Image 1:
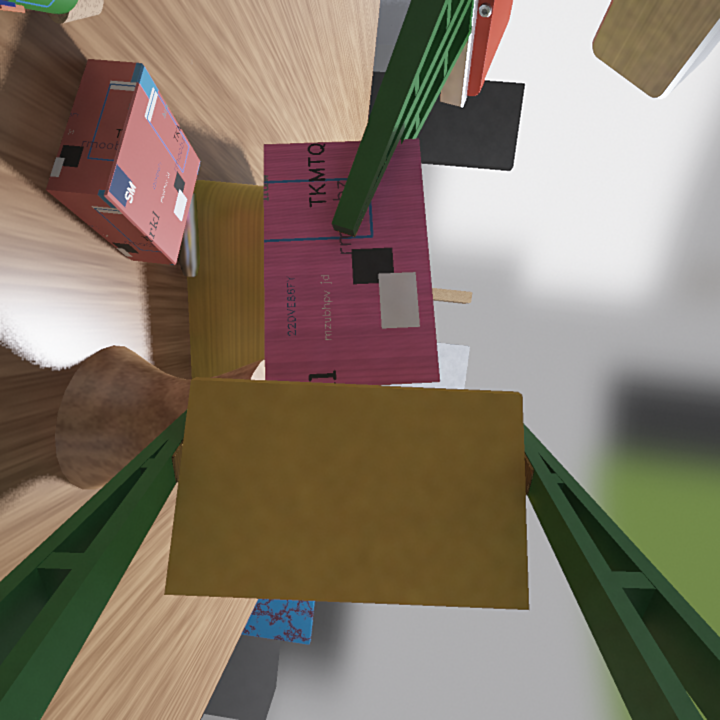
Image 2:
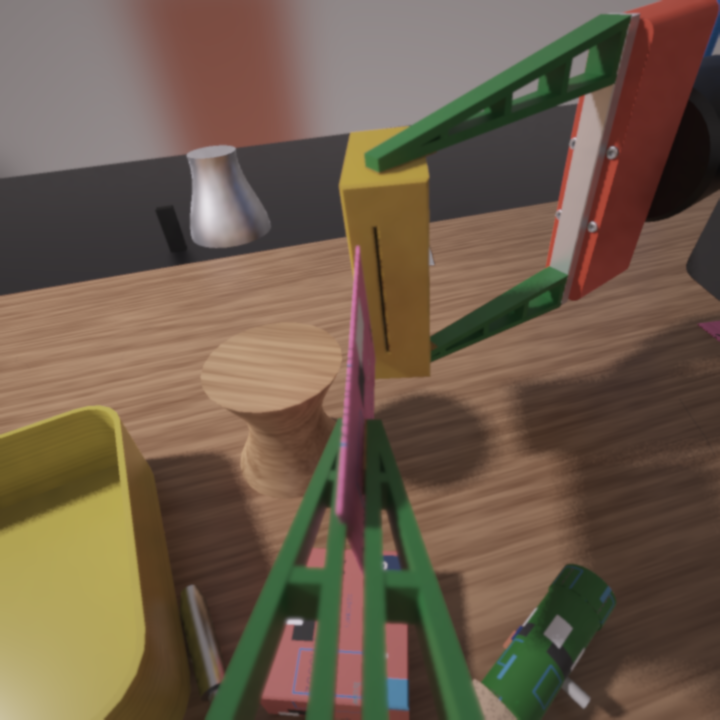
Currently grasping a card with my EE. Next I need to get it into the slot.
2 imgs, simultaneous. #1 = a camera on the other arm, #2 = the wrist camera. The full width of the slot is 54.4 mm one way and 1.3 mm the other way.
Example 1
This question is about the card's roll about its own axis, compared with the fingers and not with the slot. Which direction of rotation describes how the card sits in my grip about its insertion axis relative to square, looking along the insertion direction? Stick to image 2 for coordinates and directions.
Counterclockwise
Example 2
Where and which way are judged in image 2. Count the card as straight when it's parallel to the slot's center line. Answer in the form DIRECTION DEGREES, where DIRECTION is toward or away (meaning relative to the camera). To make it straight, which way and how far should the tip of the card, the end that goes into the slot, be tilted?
away 5
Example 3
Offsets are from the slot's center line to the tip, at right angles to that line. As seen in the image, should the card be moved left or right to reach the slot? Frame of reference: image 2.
Right
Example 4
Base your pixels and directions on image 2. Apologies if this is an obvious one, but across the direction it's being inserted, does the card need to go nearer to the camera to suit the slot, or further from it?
nearer
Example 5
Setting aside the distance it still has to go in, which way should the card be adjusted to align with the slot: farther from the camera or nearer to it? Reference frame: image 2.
Nearer
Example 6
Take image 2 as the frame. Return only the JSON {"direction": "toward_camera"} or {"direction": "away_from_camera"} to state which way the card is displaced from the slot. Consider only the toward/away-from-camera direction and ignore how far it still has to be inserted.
{"direction": "away_from_camera"}
